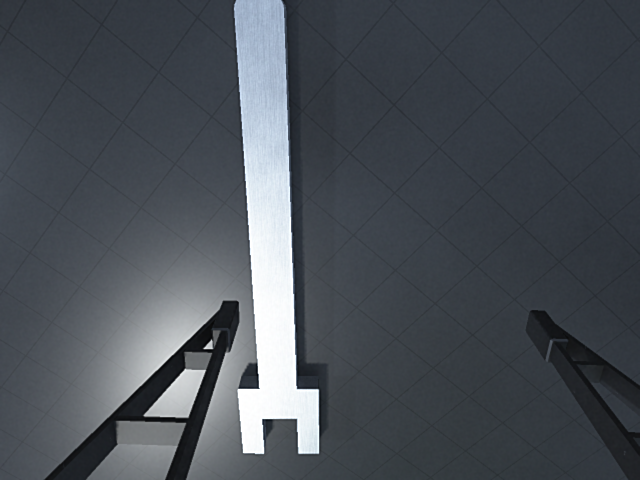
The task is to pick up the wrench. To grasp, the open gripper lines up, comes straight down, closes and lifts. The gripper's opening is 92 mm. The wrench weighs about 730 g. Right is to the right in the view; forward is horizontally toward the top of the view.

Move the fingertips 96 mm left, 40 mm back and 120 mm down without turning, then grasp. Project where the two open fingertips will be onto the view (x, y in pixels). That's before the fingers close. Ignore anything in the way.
(112, 262) and (272, 267)

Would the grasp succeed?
No

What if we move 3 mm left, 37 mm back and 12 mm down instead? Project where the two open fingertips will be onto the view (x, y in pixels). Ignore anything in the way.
(242, 381) and (489, 389)

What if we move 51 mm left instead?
(82, 310) and (368, 319)

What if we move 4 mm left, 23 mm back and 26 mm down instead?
(243, 328) and (481, 335)

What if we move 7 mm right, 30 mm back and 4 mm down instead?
(267, 380) and (529, 389)

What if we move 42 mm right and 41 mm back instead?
(365, 414) and (628, 422)

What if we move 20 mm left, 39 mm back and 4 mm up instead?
(186, 415) and (452, 423)

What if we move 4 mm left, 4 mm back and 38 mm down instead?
(246, 270) and (480, 277)

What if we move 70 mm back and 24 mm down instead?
(259, 427) and (478, 434)
